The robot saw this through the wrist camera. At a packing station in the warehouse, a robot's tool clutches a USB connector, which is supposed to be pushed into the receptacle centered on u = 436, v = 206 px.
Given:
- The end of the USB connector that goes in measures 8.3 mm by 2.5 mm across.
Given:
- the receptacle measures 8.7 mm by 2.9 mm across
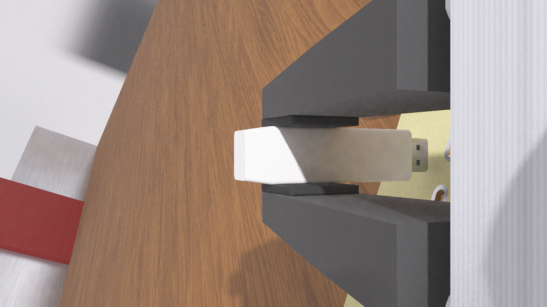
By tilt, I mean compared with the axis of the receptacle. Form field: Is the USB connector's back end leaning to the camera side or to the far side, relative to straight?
The back end leans 6° to the camera side.
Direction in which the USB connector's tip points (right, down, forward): [0.91, 0.00, 0.42]
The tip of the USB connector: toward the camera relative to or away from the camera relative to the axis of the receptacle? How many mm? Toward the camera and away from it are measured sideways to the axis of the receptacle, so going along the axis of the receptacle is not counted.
Away, 8.2 mm
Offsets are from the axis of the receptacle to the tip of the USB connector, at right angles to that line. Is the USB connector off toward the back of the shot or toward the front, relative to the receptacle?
Toward the back
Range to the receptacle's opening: 13.0 cm
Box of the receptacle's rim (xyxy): [429, 189, 444, 224]
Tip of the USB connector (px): [425, 155]
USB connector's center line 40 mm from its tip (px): [277, 155]
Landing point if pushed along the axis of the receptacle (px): [433, 158]
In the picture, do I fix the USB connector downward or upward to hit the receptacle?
Fix it downward in the picture.
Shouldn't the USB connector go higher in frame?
No
